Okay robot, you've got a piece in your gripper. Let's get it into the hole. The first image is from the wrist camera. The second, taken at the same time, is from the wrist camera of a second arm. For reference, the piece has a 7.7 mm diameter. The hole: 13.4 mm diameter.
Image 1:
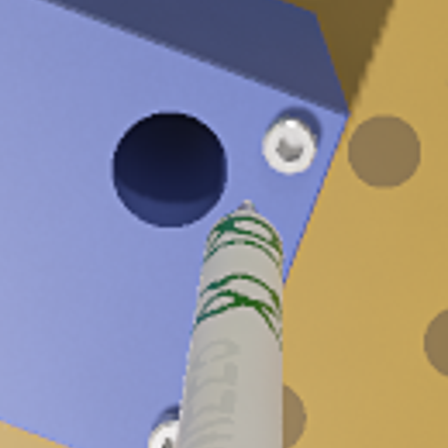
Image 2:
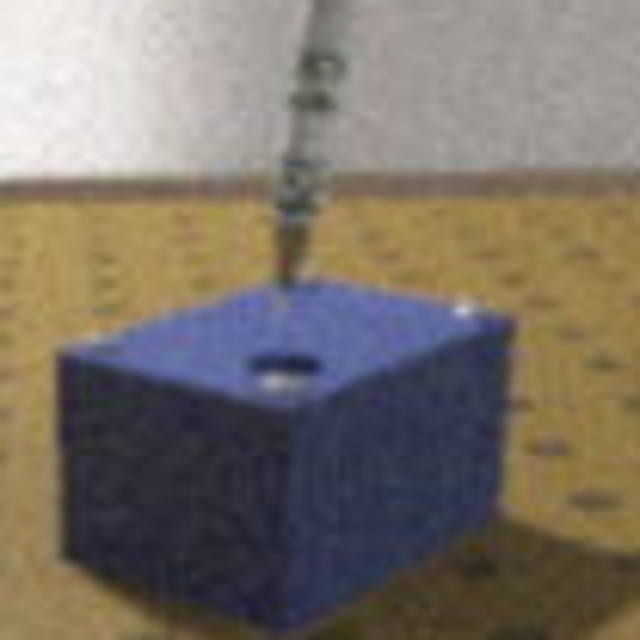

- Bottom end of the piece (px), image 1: x=247, y=203
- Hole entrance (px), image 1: x=169, y=169
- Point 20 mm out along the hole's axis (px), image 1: x=172, y=251
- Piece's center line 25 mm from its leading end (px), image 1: x=241, y=290
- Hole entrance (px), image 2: x=285, y=365
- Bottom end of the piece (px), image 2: x=278, y=315
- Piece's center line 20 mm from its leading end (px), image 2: x=300, y=185
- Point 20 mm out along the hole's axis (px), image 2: x=289, y=242
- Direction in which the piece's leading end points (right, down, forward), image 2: [-0.13, 0.95, 0.30]
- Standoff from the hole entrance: 10.4 mm
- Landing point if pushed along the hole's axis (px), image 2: x=276, y=380
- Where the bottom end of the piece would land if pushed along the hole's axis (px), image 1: x=242, y=163
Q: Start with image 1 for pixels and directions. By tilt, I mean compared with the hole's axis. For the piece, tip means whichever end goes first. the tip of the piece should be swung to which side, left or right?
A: left
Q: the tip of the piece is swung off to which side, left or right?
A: right
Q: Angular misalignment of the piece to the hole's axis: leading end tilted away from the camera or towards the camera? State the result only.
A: Away
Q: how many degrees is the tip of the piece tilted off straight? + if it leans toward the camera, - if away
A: -6.9°
